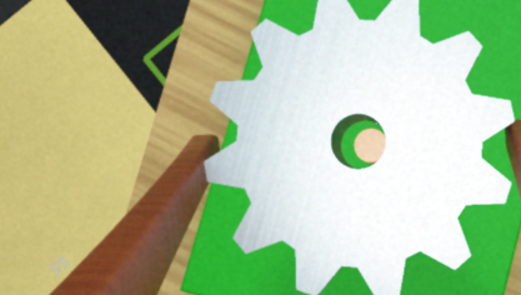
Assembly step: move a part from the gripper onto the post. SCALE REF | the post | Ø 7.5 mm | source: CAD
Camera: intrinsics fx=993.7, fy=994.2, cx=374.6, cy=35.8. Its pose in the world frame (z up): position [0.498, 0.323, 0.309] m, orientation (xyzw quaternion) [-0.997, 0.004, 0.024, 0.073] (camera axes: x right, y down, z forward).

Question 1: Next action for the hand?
Shift the part 1 mm toward the top of the picture. Then guide it straight on.
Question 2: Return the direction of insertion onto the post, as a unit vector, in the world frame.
[0.00, 0.00, -1.00]
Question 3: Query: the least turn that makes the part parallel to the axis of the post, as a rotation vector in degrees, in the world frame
[0, 0, 0]
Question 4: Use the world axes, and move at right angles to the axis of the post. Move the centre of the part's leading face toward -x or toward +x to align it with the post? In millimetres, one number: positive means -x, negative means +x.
0
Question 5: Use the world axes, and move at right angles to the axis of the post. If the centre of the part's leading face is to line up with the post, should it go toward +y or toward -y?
+y
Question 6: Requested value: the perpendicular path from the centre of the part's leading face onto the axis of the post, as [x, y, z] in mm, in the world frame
[-0.3, 1.0, 0.0]
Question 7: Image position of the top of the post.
(370,145)
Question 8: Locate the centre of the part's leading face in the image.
(365,145)
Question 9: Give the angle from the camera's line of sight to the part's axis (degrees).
4
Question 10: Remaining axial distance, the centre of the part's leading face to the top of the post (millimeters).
Unclear from nearly end-on: about 21 to 45 mm. A side view would help.
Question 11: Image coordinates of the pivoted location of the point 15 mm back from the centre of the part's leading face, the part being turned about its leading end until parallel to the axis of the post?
(361,142)
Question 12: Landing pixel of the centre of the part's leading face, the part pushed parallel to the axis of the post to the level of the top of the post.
(372,150)
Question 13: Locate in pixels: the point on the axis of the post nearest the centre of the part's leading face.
(364,140)
